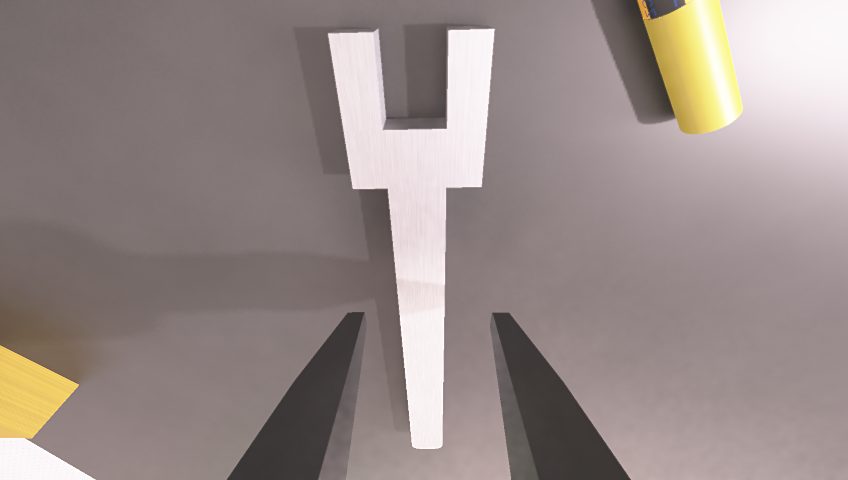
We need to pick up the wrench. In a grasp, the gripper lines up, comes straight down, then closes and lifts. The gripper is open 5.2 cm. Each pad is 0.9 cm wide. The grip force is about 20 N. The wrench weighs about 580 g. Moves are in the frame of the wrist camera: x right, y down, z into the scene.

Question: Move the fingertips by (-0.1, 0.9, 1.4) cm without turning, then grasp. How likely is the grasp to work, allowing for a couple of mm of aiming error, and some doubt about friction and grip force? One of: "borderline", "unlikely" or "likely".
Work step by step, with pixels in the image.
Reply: Open fingertips: (368, 330) and (482, 330)
Their height above the table: 2.0 cm
Way in: clear.
Between the pads: nothing. They close 0.8 cm short of it.
Answer: unlikely

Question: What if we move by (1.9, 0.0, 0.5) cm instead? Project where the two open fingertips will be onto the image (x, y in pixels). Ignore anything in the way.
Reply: (411, 315) and (531, 315)

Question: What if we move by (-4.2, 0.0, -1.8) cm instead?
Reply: (240, 329) and (383, 330)
